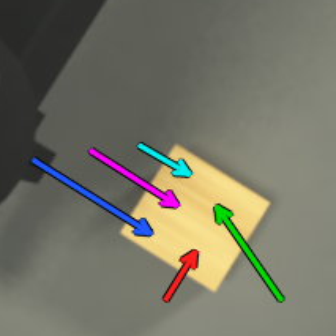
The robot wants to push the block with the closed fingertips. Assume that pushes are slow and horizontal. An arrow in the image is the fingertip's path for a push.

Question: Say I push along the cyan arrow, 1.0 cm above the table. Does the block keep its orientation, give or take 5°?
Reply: No.
